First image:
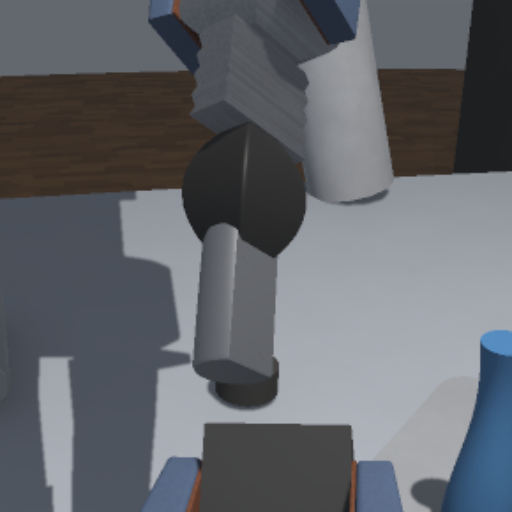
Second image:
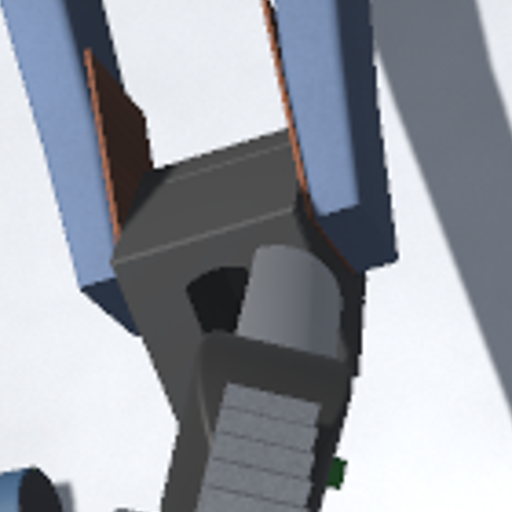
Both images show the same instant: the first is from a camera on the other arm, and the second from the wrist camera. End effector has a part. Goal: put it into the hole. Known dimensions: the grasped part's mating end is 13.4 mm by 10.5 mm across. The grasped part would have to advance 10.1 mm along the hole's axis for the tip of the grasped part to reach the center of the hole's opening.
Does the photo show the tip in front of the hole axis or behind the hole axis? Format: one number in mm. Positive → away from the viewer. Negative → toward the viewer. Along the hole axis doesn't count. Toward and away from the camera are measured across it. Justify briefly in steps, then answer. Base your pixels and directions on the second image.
The second image: tip at (280, 299), hole at (234, 321)
The first image: tip at (233, 372), hole at (283, 441)
Let g be the gap along the axis, d the offset away from the second image's camera, and s the offset to the right in the second image
s ≈ 4.5 mm
In the second image it looks -3.4 mm out along the axis: 0.44 g + 0.9 d - 0.02 s = -3.4
In the first image it looks 10.9 mm out along the axis: 0.97 g - 0.2 d - 0.14 s = 10.9
Solving: g = 10.1 mm, d = -8.6 mm
Final answer: -8.6

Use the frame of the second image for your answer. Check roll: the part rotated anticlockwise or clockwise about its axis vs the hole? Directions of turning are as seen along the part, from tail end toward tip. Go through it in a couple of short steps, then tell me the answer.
Across its tip, its midline runs from (235, 288) to (324, 310)
Matched to the hole, that would run from (237, 312) to (323, 286)
So it's rolled about 32° clockwise
Final answer: Clockwise

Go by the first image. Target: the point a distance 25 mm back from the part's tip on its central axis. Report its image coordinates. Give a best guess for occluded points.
(241, 235)

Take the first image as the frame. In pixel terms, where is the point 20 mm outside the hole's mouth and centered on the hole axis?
(287, 327)

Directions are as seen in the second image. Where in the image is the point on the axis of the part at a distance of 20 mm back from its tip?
(265, 382)

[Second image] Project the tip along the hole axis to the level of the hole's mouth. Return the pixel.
(286, 262)

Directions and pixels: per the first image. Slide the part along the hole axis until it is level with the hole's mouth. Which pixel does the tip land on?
(229, 432)

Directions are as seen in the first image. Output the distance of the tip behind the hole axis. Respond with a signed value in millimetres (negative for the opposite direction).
-4.1

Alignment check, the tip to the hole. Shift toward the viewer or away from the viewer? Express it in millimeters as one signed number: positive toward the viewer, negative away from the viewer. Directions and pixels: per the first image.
-4.1

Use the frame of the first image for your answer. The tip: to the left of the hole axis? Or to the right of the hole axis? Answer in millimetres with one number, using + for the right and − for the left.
-8.8

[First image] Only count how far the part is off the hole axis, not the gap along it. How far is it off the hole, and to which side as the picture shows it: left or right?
8.8 mm to the left
